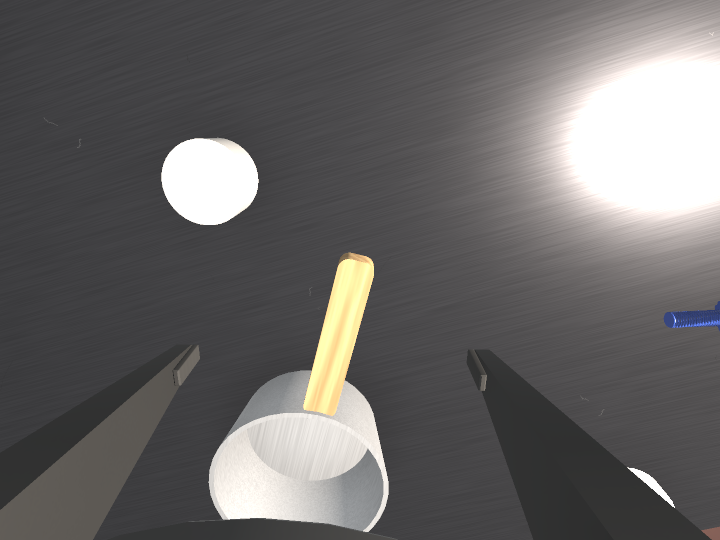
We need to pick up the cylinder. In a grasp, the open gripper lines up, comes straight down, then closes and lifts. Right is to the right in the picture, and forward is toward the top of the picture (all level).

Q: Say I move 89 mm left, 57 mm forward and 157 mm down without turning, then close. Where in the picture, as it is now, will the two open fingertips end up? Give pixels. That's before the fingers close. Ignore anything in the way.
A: (143, 161) and (287, 163)

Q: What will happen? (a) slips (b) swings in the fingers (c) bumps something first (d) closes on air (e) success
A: e

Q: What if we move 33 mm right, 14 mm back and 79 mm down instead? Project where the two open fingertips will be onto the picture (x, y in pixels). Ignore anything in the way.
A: (315, 303) and (492, 306)

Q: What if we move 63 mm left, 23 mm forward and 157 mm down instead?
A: (188, 211) and (327, 213)

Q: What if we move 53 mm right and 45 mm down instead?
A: (348, 304) and (558, 307)

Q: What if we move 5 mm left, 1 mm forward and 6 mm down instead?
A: (191, 342) and (449, 347)
